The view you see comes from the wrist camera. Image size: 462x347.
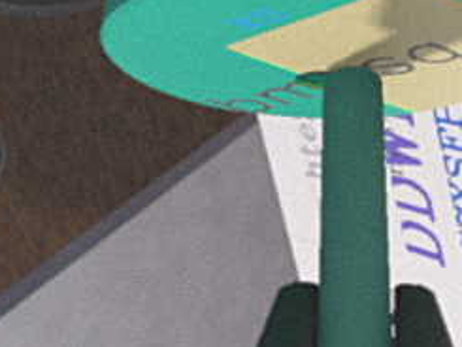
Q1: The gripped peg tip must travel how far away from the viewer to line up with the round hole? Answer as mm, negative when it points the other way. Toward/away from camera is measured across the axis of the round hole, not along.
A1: 3.8

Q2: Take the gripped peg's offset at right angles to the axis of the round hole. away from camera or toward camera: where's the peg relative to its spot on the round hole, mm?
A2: toward camera, 3.8 mm

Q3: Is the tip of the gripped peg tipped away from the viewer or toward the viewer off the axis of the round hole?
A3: away

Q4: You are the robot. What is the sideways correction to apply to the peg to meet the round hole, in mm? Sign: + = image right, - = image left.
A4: -3.2 mm

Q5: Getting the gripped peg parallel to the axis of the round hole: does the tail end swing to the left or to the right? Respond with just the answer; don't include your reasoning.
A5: left

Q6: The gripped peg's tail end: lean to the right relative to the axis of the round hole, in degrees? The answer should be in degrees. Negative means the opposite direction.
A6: 1.8

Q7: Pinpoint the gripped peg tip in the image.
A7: [352, 85]

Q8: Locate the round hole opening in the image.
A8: [326, 80]

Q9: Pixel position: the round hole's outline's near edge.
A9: [326, 70]

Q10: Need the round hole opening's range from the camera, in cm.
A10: 12.8 cm

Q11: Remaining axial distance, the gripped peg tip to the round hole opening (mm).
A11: 1.6 mm

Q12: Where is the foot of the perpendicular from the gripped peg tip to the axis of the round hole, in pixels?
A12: [325, 93]

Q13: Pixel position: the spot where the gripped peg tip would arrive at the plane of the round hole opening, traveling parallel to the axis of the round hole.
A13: [352, 71]
